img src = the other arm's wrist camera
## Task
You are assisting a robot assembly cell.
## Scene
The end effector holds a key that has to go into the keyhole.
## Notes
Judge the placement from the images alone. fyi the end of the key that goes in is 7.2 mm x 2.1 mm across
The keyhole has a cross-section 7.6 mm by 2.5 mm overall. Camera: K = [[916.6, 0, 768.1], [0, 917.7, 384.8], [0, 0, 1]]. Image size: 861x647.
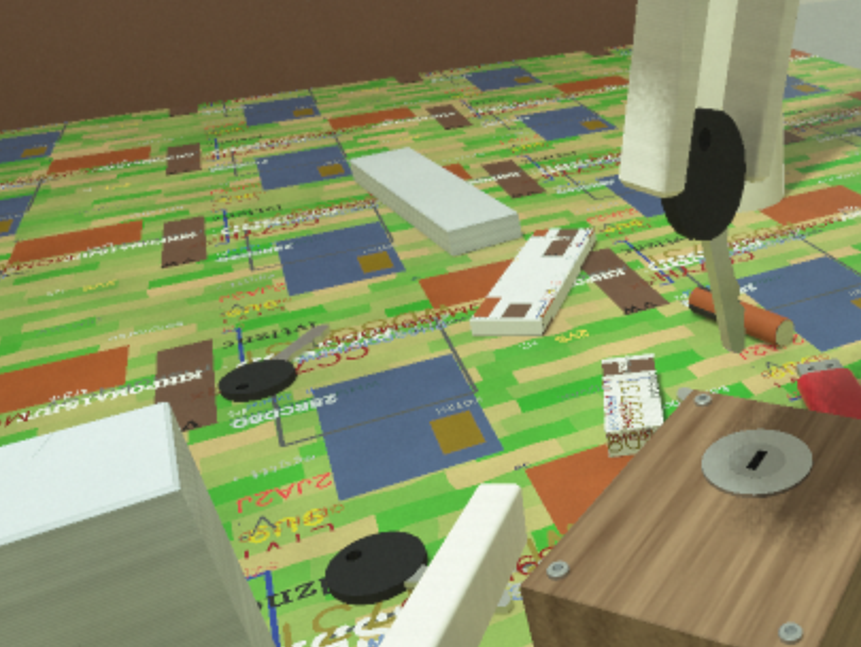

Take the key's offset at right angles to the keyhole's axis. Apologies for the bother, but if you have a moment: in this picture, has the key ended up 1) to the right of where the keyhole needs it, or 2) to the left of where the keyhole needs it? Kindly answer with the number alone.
2
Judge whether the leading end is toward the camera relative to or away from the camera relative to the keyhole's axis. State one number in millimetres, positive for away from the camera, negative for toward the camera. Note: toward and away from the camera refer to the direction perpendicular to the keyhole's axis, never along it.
-1.9
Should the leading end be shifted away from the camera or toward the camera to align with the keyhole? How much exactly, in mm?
away, 1.9 mm
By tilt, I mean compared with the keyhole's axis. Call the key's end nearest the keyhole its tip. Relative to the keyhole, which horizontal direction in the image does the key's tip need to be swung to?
Left
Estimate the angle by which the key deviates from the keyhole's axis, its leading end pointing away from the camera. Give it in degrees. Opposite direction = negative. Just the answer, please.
6
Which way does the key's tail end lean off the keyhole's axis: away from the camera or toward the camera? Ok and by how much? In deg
toward, 6 degrees
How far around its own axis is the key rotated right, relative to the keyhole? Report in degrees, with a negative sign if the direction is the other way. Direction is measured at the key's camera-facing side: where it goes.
-9
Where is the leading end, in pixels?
(738, 350)
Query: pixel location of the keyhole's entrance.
(756, 460)
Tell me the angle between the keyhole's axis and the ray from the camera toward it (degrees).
54 degrees
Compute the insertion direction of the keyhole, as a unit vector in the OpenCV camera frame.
[0.04, 0.86, 0.51]
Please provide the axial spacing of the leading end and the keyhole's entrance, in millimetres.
29.7 mm
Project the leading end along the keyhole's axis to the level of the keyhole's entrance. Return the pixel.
(745, 465)
